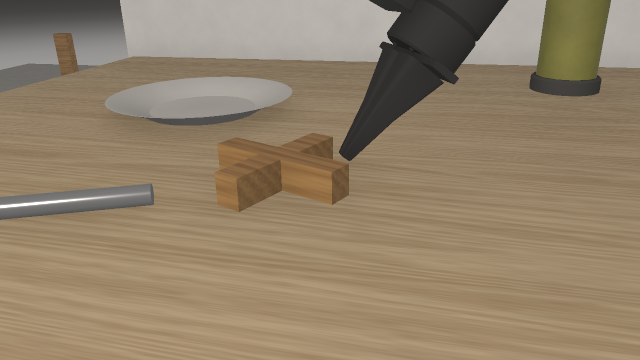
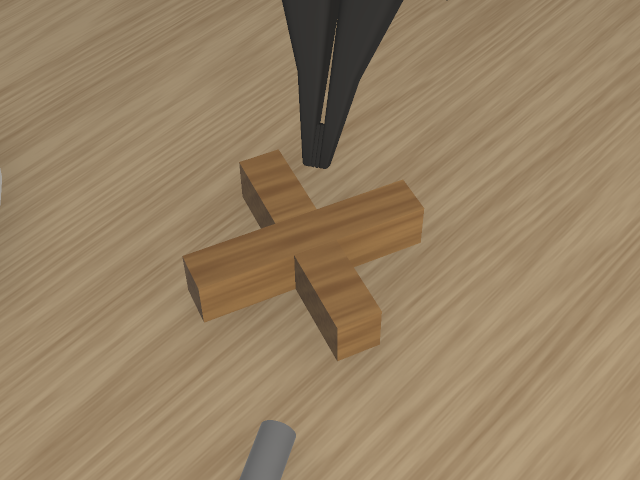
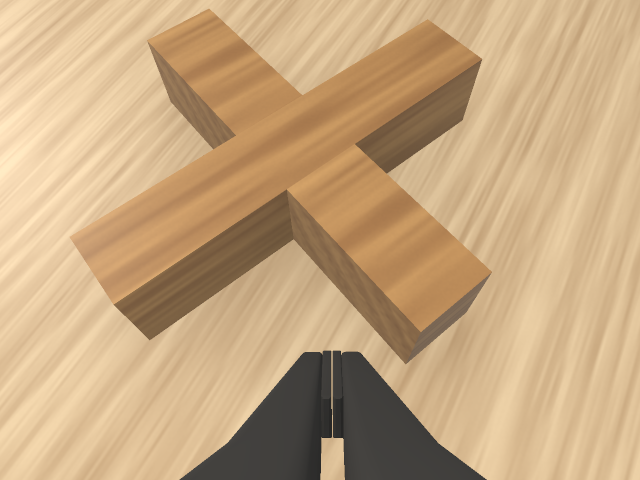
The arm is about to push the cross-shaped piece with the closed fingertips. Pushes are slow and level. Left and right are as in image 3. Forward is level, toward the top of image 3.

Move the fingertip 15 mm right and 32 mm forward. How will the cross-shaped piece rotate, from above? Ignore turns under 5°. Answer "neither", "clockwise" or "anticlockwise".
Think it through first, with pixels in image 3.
The push goes from [331, 367] to [387, 244].
In image 3, it goes mostly up.
The center of mass is at [297, 169].
The push's line passes right of the center of mass.
Pushing up, right of the center of mass, turns it counterclockwise.
Answer: anticlockwise

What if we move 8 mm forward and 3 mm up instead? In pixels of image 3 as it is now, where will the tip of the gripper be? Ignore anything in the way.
[331, 329]

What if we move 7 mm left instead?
[301, 367]
